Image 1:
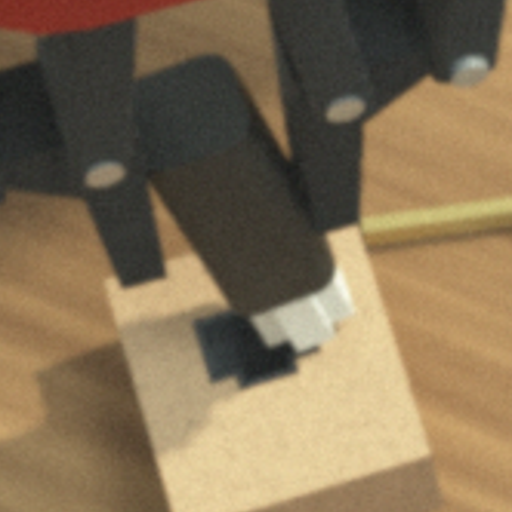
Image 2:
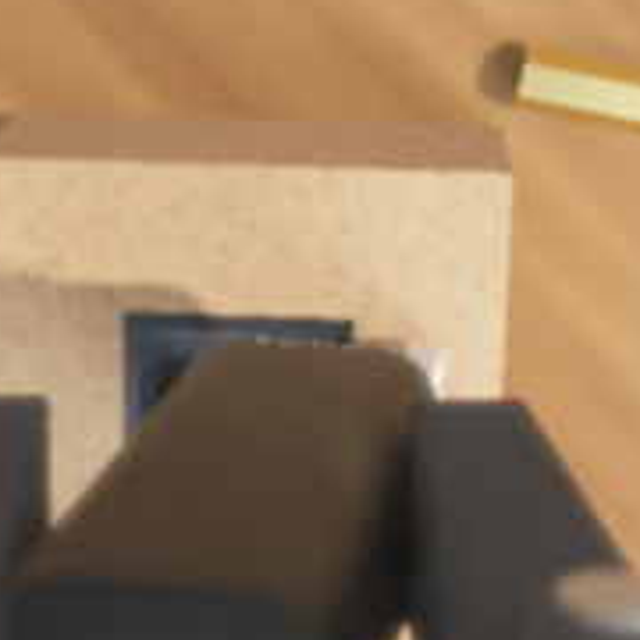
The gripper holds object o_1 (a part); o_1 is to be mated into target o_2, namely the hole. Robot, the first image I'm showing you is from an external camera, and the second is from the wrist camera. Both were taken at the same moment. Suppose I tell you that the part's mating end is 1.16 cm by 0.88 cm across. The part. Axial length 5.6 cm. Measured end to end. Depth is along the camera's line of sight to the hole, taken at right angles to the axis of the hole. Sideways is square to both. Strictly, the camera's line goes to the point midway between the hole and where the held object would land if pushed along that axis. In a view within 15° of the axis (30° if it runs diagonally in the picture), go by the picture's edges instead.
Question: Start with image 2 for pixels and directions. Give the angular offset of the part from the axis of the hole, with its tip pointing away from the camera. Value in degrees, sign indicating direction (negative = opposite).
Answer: 0
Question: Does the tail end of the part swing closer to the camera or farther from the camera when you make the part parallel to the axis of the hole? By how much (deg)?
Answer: 0°
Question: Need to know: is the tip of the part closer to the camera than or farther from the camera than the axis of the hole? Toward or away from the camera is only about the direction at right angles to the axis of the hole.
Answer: closer
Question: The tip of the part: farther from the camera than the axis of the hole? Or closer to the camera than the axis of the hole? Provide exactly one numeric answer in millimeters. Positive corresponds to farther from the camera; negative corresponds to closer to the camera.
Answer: -1.3
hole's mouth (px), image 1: (255, 335)
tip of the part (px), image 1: (305, 310)
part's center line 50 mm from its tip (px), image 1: (198, 134)
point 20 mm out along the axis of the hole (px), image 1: (232, 266)
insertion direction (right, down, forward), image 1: [-0.01, 0.44, 0.90]
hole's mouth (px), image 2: (237, 388)
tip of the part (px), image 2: (347, 395)
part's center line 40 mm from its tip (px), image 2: (227, 608)
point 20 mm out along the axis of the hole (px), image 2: (213, 487)
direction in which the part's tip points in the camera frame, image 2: [0.18, -0.28, 0.94]
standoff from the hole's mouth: 2.2 mm
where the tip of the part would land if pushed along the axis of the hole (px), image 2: (348, 386)
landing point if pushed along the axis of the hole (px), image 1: (308, 317)
